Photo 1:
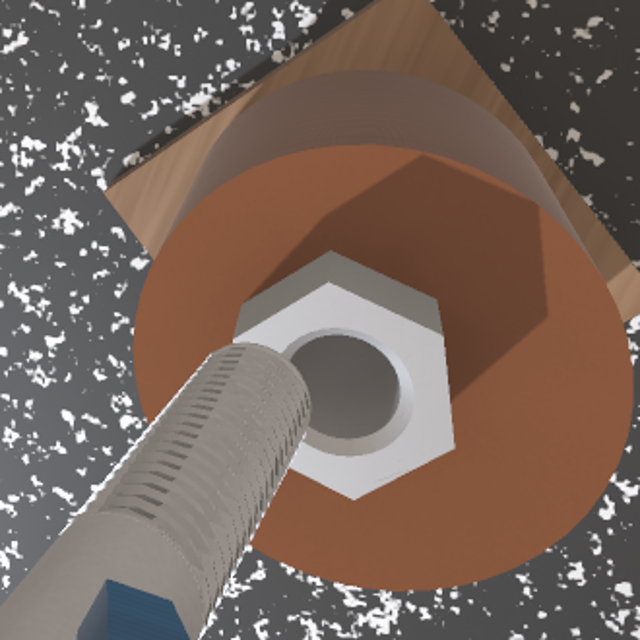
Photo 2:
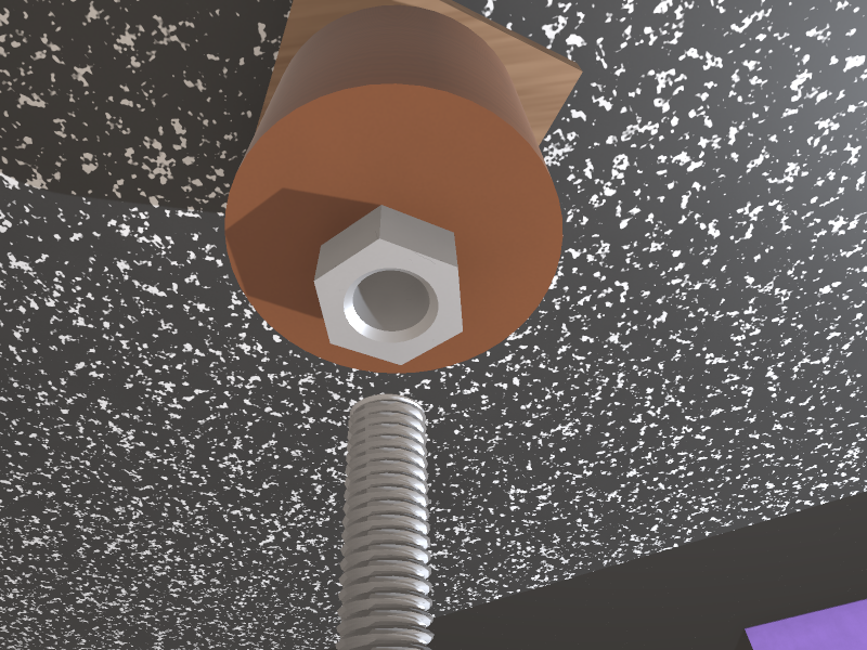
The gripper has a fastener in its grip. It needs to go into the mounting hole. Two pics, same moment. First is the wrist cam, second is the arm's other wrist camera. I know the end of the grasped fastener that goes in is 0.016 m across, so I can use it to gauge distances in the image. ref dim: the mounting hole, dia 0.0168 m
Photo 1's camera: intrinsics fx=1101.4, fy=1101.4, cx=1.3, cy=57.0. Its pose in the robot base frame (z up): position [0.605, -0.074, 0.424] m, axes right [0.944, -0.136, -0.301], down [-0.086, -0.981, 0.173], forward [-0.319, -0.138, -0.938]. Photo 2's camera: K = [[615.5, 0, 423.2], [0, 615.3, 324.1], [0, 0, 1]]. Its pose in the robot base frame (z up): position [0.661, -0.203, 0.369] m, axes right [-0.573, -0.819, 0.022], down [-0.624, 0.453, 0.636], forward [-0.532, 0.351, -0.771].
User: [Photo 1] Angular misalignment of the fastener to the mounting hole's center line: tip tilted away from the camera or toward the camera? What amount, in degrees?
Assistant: Away, 3.7°

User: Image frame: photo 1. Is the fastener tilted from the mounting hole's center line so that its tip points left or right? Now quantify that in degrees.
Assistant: Right, 9.3°

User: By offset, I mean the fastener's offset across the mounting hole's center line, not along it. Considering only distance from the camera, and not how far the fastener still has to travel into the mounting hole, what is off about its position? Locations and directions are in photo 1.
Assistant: It is too close to the camera

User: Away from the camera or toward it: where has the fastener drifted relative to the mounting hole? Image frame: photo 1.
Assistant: Toward it

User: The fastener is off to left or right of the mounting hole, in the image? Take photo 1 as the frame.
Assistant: Left

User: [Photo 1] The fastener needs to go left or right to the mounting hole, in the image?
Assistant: Right
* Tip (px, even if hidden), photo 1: (253, 397)
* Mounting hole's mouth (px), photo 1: (341, 392)
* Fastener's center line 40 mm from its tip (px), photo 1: (159, 539)
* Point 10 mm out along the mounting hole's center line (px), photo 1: (340, 425)
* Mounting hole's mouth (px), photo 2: (391, 307)
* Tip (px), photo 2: (387, 413)
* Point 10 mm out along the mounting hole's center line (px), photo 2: (390, 337)
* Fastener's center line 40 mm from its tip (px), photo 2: (385, 621)
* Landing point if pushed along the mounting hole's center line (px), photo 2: (389, 352)
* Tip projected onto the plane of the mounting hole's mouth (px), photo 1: (264, 340)

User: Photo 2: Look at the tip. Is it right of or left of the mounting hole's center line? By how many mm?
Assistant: Left, 0.1 mm
